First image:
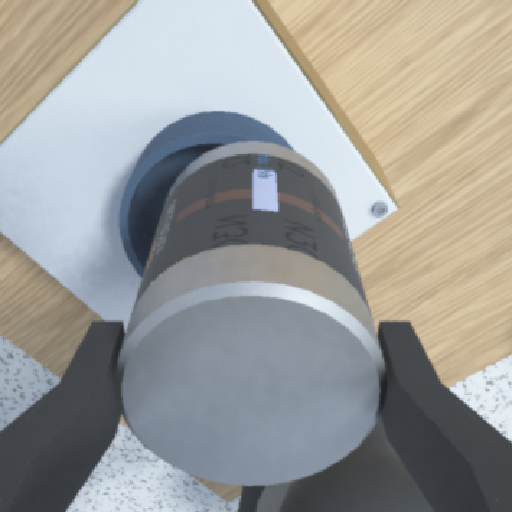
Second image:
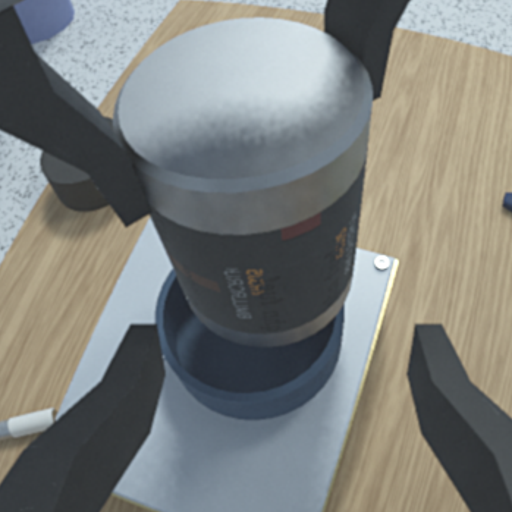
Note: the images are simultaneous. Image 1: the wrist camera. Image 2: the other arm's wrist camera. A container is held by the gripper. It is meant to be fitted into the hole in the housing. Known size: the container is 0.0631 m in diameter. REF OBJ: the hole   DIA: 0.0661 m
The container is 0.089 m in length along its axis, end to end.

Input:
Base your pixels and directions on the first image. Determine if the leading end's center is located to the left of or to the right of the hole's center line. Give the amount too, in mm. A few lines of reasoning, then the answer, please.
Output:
Leading end at (252, 229), hole at (217, 233)
Gap along the axis ≈ 8.4 mm
Pushed straight in, it lands at (252, 219)
Its miss has a component of 34.0 px to the right
Scale that way ≈ 2.73 px/mm
Offset = 34.0 / 2.73 = 12.5 mm
=> Right, 12.5 mm

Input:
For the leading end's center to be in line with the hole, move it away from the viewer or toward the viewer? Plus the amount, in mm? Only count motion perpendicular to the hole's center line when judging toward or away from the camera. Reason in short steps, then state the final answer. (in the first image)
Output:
The first image: leading end at (252, 229), hole at (217, 233)
The second image: leading end at (267, 270), hole at (248, 308)
Let g be the gap along the axis, d the offset away from the first image's camera, and s the offset to the right in the first image
s ≈ 12.5 mm
In the first image it looks -2.8 mm out along the axis: 0.45 g + 0.89 d - 0.06 s = -2.8
In the second image it looks 12.1 mm out along the axis: 0.45 g - 0.87 d + 0.21 s = 12.1
Solving: g = 8.4 mm, d = -6.5 mm
=> Away, 6.5 mm
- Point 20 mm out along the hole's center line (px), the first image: (214, 259)
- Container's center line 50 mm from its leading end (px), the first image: (251, 308)
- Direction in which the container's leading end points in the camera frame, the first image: [0.00, -0.61, 0.79]
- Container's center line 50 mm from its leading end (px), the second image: (254, 185)
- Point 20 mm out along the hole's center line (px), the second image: (241, 283)
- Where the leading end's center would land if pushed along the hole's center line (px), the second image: (269, 280)

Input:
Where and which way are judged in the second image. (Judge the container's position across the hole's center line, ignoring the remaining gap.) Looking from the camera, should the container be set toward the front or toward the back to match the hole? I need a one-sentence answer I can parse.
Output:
It should be set toward the front.
